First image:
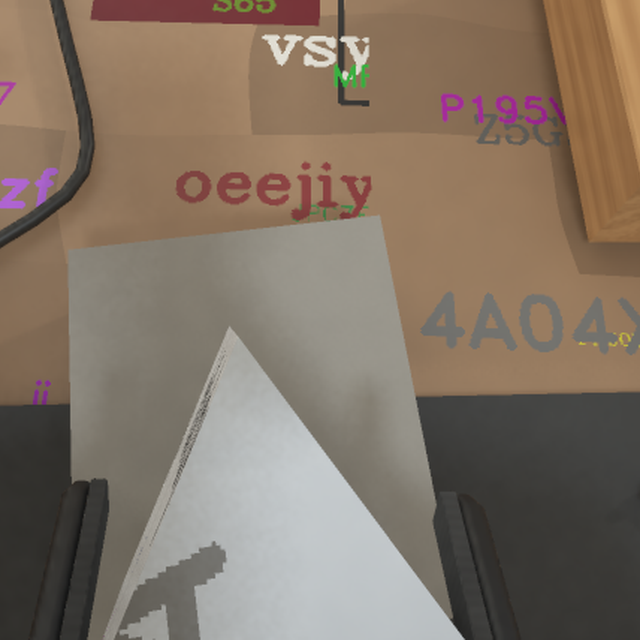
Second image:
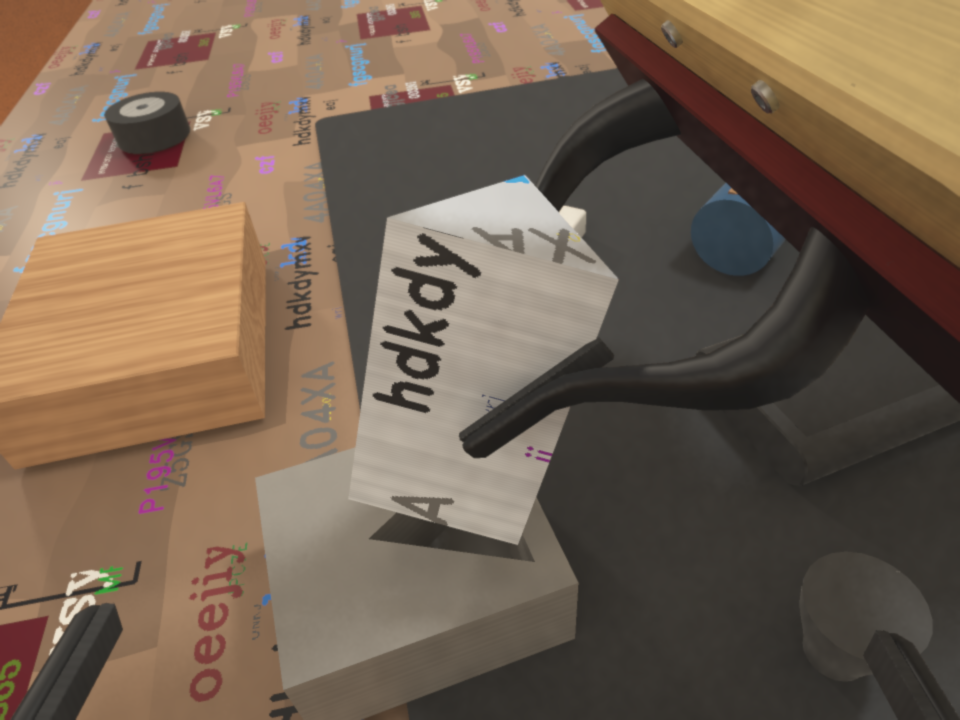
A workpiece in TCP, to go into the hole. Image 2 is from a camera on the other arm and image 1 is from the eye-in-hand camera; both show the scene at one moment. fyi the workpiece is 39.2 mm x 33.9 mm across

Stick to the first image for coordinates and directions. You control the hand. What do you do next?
Swing the workpiece's rear end 3.1 degrees left and 16.8 degrees up in the image, pivoting on its leading end. Shift the workpiece 3 mm down in the image. Then push it straight in.
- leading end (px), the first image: (247, 478)
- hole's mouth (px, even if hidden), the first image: (251, 508)
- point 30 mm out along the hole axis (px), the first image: (246, 487)
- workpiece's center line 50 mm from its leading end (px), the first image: (265, 583)
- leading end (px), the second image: (443, 485)
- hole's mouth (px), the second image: (460, 508)
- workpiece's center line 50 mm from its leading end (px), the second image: (487, 311)
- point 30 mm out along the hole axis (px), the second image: (447, 430)
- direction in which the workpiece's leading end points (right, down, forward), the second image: [-0.20, 0.78, 0.59]
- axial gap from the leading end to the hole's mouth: 11 mm
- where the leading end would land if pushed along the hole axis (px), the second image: (447, 512)
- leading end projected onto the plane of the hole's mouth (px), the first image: (249, 487)
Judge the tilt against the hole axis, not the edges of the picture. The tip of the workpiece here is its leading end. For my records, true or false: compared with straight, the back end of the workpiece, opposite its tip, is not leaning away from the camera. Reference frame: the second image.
False
